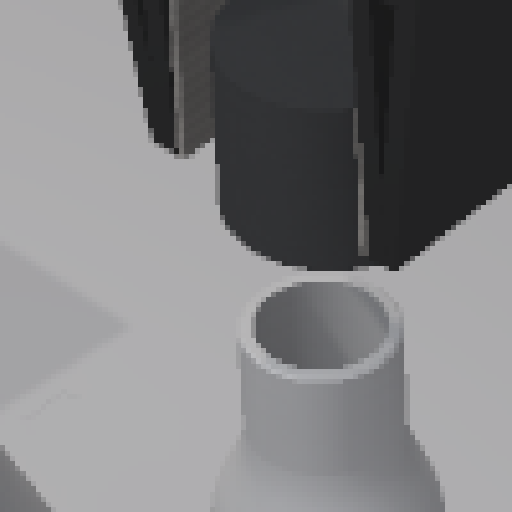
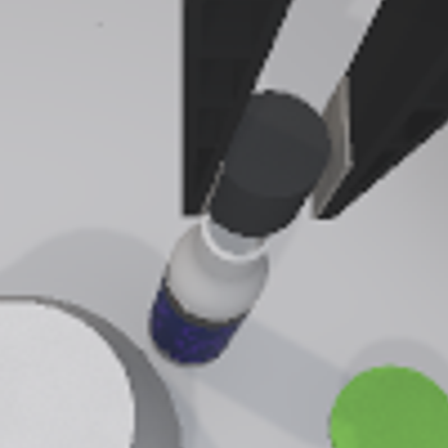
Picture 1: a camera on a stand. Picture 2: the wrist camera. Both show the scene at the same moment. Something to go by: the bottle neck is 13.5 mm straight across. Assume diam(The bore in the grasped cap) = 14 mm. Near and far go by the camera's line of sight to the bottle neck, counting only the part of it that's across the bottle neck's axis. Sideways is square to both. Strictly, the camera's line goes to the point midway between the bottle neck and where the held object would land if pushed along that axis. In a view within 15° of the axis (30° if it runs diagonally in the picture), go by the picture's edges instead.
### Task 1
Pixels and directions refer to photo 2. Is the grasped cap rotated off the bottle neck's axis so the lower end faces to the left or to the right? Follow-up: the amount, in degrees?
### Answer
0°
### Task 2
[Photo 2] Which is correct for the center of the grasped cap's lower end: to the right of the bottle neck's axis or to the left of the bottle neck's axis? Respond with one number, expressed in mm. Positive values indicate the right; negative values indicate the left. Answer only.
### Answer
-1
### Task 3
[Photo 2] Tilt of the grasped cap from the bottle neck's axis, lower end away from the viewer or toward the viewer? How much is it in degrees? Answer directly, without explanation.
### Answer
0°
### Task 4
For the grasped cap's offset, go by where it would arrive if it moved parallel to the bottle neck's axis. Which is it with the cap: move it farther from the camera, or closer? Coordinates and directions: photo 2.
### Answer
Move it closer to the camera, 2 mm.
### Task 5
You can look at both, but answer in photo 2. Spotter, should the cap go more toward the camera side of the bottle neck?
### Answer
Yes
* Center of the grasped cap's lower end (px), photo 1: (332, 201)
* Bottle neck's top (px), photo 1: (321, 324)
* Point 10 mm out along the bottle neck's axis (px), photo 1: (317, 225)
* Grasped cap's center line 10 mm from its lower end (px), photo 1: (329, 97)
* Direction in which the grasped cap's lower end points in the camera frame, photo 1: [-0.02, 0.63, 0.78]
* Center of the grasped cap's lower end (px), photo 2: (251, 188)
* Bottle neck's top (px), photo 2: (238, 226)
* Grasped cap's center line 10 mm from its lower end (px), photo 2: (264, 160)
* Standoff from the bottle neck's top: 11 mm
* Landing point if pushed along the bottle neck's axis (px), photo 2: (238, 216)
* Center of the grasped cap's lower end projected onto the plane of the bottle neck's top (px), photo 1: (336, 312)
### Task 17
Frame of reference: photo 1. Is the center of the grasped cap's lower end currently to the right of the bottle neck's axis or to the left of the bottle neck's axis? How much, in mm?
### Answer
Right, 1 mm
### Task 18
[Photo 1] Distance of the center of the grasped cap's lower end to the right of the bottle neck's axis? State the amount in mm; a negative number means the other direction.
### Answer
1
